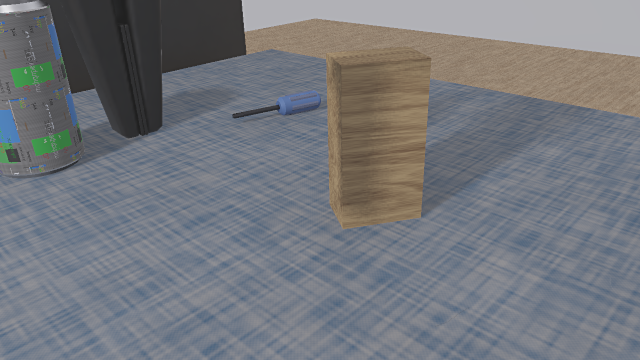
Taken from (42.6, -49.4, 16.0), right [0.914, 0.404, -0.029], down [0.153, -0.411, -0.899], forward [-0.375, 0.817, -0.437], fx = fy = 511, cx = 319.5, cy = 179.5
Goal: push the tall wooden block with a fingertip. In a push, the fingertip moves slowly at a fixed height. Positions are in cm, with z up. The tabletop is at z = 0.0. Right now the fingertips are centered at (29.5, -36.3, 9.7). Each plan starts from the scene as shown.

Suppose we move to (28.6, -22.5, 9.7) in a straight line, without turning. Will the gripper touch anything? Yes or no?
No

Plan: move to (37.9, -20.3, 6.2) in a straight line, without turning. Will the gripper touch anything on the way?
Yes.

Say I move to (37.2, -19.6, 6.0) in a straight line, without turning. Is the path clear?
No

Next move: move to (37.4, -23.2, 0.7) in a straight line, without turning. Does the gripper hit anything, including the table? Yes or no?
Yes
